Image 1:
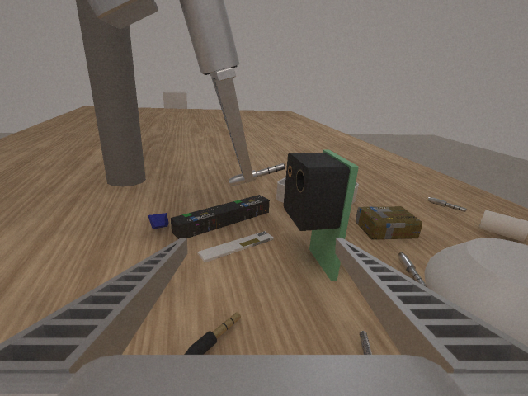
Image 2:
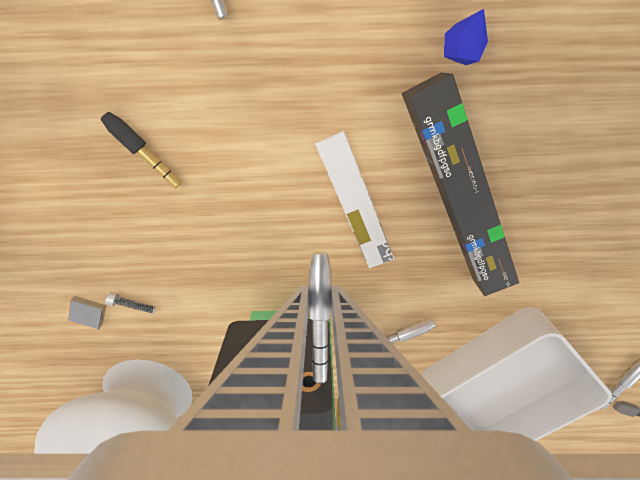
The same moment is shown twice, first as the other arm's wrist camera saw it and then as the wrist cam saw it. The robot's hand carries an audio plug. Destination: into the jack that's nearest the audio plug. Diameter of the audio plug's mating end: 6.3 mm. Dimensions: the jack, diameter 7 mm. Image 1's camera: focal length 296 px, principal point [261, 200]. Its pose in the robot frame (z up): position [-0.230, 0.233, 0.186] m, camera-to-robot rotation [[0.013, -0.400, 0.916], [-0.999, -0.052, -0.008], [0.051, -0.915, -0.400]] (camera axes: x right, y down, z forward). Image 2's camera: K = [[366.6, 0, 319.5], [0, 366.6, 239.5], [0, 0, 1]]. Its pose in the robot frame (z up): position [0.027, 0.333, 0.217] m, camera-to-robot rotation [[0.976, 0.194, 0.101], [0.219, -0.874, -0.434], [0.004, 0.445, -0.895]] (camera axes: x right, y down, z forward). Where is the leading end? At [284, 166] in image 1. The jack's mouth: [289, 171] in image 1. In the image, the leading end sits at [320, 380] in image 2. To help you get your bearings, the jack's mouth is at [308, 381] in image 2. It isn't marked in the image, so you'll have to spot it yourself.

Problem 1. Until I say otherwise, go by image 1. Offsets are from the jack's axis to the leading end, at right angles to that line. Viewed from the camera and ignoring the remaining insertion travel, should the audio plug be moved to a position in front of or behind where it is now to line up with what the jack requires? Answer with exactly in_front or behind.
in_front
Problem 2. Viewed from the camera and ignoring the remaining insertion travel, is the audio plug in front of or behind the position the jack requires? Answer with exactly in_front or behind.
behind
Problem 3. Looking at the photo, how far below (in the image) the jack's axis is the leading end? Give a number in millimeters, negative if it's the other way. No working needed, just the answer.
-5
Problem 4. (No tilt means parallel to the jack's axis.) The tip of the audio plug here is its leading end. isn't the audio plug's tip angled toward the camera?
yes
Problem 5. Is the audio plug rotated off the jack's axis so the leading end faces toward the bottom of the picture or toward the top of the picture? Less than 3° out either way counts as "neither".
up
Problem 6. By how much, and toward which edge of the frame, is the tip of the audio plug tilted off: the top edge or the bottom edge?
15° toward the top edge
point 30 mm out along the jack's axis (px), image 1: [260, 171]
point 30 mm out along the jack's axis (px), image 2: [305, 329]
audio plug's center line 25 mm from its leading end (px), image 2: [320, 327]
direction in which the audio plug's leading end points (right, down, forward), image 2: [0.00, 0.98, 0.18]
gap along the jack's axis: 4 mm
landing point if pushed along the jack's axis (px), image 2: [320, 387]
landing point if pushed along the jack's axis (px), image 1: [288, 166]
